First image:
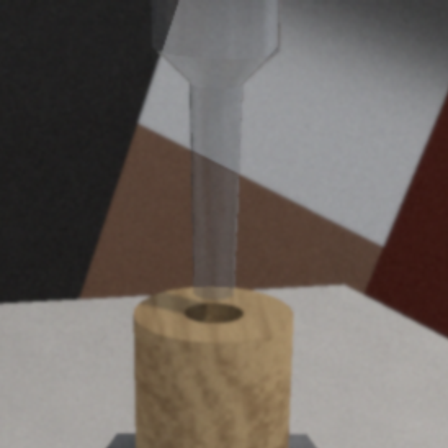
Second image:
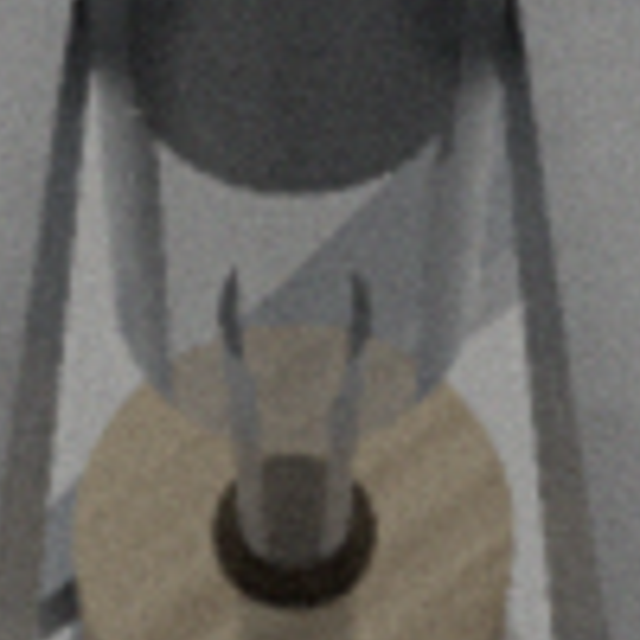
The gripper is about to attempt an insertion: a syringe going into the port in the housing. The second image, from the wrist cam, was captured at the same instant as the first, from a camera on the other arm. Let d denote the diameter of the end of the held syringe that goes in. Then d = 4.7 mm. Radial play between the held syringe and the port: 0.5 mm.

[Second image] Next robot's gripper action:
It's lined up and straight, so slide it straight in.
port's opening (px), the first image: [213, 313]
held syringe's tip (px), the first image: [214, 293]
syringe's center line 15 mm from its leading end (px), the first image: [215, 133]
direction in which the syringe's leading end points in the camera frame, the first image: [-0.03, 0.90, 0.44]
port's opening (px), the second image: [294, 531]
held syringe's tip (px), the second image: [294, 513]
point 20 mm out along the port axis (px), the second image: [295, 328]
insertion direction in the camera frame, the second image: [-0.04, 0.42, 0.91]
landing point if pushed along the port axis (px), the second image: [294, 531]
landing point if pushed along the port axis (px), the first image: [213, 313]

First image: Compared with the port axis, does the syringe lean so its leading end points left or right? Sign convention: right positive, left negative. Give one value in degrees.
0
